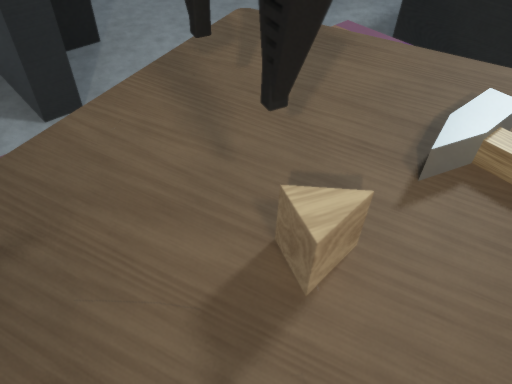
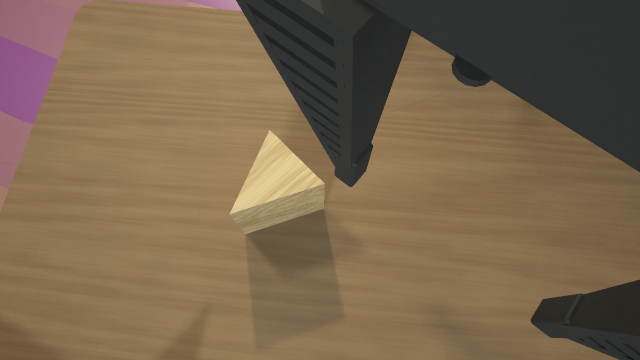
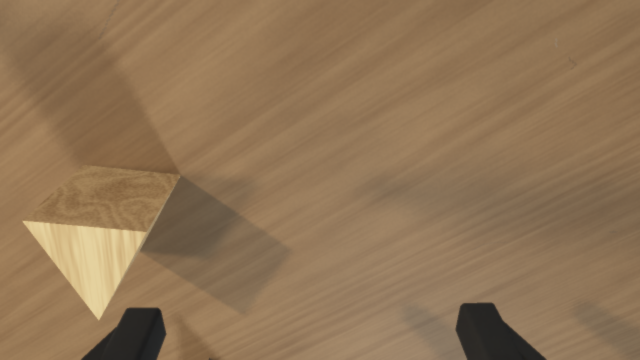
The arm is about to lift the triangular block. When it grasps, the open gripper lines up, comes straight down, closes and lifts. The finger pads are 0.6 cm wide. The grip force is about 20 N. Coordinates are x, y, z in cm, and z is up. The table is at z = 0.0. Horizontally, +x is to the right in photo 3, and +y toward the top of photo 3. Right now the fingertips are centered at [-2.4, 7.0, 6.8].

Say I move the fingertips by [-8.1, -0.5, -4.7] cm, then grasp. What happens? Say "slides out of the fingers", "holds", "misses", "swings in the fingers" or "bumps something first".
bumps something first

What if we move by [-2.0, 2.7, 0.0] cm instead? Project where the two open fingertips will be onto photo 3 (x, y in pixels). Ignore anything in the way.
[29, 216] and [371, 213]

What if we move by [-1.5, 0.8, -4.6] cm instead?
[155, 187] and [364, 186]
